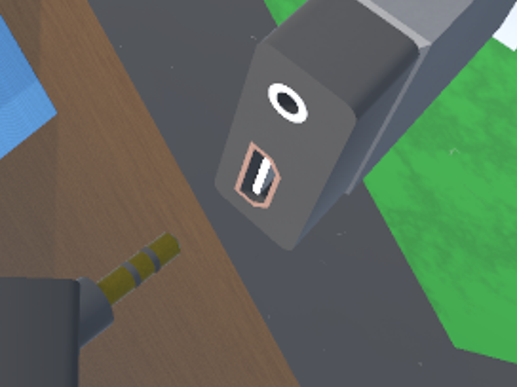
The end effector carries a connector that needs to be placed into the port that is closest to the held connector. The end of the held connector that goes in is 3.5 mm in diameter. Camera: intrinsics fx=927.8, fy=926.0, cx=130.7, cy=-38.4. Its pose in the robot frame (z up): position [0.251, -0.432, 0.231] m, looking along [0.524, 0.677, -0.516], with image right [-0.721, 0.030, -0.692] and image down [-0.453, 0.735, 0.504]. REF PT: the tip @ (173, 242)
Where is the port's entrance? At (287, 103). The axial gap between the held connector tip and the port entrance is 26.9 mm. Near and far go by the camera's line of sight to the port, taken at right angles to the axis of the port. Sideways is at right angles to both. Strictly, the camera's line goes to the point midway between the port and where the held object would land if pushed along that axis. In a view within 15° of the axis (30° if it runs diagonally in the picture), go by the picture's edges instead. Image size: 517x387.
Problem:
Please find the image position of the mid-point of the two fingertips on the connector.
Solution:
(26, 323)
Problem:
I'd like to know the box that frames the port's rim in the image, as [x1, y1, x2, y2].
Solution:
[276, 91, 298, 114]
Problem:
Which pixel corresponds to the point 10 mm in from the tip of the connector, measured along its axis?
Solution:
(118, 283)
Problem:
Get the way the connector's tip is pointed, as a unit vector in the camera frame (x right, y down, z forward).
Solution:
[0.73, -0.36, 0.58]
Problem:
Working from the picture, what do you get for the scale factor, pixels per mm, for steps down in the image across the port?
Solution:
6.9
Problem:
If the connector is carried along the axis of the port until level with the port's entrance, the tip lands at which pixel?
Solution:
(294, 123)
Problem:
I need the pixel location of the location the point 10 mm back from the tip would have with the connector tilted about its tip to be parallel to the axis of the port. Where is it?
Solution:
(122, 293)
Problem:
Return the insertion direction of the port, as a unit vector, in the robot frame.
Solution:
[0.00, 0.00, -1.00]
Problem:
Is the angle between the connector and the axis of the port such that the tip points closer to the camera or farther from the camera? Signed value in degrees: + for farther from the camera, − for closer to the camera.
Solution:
+7
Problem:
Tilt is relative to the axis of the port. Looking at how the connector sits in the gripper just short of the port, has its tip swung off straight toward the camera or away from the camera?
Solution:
Its tip has swung 7° away from the camera.
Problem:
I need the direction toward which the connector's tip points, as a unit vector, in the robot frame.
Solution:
[-0.06, 0.15, -0.99]
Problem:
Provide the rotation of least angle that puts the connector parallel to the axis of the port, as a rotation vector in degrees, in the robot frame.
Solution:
[-9, -4, 0]
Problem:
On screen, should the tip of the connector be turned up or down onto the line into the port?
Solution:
up
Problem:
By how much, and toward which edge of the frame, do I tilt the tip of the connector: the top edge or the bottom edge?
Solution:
7° toward the top edge
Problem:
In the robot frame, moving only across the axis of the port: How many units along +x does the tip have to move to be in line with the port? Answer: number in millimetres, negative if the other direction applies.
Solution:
+2
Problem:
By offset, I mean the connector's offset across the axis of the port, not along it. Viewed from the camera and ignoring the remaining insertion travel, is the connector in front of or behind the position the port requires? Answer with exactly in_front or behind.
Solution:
behind
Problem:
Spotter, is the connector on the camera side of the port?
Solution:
No
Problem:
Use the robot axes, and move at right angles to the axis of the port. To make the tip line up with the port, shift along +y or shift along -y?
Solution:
-y
